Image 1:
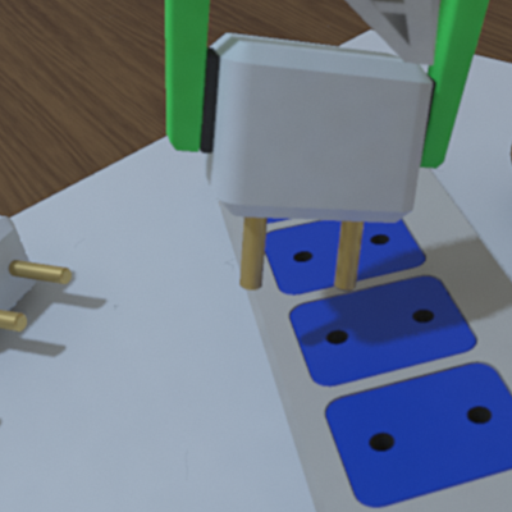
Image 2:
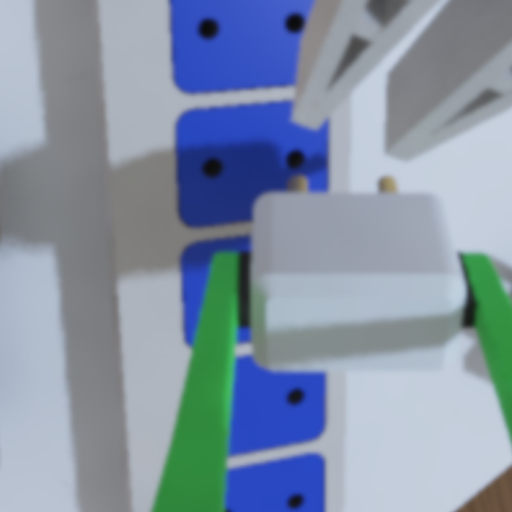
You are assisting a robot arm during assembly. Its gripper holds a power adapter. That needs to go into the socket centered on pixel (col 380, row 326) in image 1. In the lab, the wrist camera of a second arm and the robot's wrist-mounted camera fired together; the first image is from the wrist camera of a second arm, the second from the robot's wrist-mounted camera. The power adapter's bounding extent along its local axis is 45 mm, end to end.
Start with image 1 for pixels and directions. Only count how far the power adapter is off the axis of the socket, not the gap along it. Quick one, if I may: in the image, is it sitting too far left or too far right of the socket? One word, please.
left
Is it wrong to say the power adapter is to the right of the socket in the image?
Yes
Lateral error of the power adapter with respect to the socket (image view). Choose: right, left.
Left
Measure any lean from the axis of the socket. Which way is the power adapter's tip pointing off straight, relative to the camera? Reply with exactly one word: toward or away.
toward
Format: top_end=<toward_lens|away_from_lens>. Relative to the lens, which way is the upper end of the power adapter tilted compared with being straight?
top_end=away_from_lens
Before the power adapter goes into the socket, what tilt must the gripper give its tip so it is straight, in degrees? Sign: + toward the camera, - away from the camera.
-17.0°
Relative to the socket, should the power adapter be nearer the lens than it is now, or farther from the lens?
Farther
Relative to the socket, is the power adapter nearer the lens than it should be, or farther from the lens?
Nearer
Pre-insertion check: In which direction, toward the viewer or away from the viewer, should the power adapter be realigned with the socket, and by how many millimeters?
Away from the viewer, 2 mm
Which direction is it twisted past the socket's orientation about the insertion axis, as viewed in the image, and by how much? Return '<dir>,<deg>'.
counterclockwise,1.6
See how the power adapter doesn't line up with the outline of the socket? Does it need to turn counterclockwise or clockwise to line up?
clockwise
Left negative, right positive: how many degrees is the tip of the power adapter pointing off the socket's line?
-12.7°
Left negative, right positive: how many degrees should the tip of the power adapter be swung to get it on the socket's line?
12.7°
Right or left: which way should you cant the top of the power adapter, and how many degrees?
Left, 12.7 degrees
